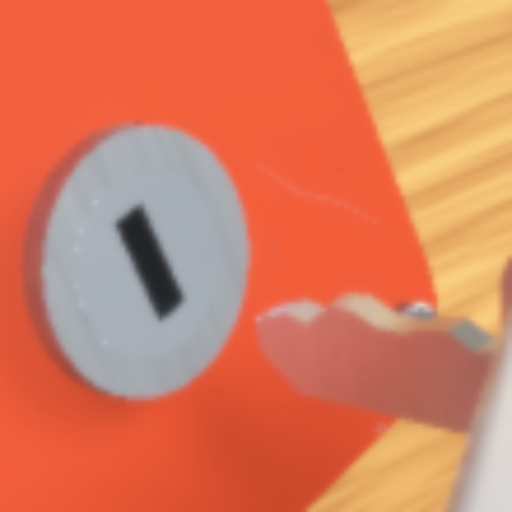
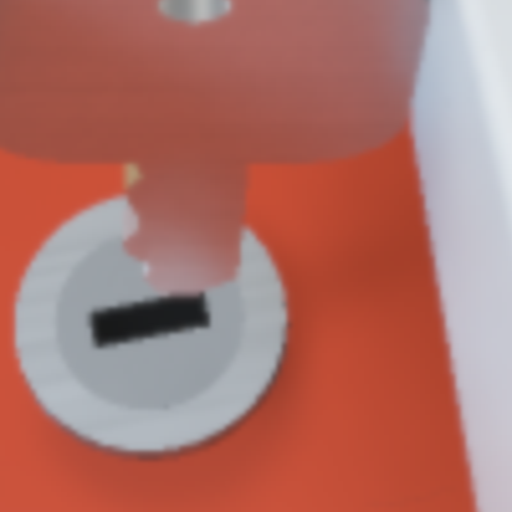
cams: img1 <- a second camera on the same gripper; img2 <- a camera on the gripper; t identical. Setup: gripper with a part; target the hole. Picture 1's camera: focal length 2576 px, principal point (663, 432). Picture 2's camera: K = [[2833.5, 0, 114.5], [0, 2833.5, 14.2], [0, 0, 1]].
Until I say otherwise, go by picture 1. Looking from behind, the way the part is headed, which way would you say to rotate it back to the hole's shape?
Counterclockwise.
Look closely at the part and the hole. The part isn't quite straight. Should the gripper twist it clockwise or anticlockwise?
anticlockwise
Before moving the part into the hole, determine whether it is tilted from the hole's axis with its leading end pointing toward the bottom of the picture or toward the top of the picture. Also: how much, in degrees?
Up, 4°
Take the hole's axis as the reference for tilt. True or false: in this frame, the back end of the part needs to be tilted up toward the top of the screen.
True
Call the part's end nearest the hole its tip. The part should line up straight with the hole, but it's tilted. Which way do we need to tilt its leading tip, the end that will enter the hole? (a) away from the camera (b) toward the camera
a
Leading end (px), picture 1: (267, 329)
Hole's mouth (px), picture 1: (150, 262)
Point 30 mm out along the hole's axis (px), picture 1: (463, 300)
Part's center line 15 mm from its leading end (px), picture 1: (436, 368)
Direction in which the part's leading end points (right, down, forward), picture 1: [-0.83, -0.20, 0.52]
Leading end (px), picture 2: (178, 279)
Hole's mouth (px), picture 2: (149, 319)
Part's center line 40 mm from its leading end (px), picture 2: (192, 7)
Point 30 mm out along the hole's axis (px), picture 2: (108, 156)
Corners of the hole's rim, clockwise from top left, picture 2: (88, 312), (204, 288), (211, 326), (94, 349)
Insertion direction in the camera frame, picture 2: [0.10, 0.44, 0.89]
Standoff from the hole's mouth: 12.7 mm
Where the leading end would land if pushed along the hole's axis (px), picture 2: (192, 342)
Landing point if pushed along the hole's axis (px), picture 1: (142, 312)
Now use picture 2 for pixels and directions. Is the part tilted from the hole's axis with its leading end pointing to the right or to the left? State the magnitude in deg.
Left, 6°
